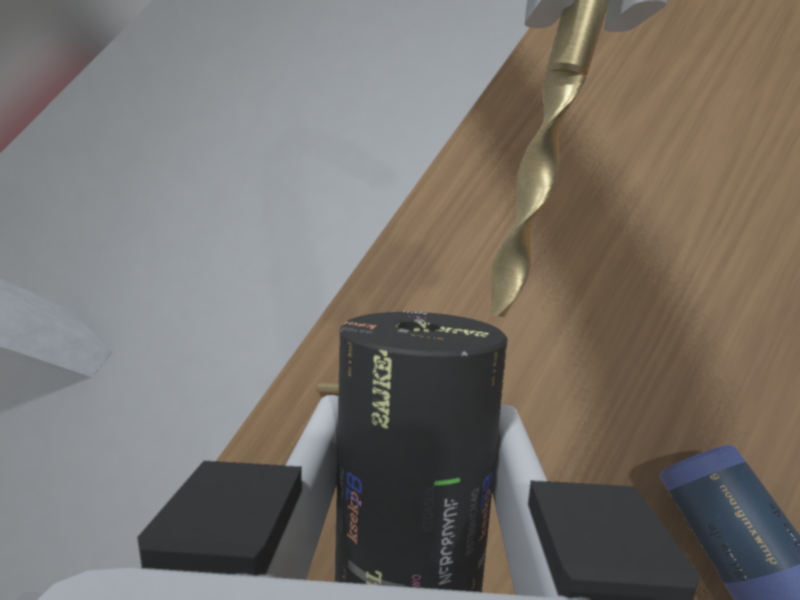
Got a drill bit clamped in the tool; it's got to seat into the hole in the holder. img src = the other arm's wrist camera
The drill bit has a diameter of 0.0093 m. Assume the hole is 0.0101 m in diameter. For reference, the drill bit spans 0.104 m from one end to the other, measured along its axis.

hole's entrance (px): (417, 325)
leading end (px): (497, 313)
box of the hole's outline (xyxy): [395, 320, 440, 331]
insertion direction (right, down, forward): [-0.05, 0.98, 0.20]
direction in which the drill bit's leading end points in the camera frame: [-0.23, 0.95, 0.21]
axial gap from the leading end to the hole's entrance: 1.0 mm
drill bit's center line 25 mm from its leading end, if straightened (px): (507, 213)
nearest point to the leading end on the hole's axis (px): (418, 321)
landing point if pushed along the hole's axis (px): (497, 317)
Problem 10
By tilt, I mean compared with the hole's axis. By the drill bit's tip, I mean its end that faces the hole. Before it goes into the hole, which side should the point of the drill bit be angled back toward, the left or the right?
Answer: It should be angled back toward the right.
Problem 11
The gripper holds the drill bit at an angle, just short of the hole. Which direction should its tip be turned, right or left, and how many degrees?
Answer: Right, 10 degrees
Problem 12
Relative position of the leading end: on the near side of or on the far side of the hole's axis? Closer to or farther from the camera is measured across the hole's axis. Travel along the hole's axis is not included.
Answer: far side
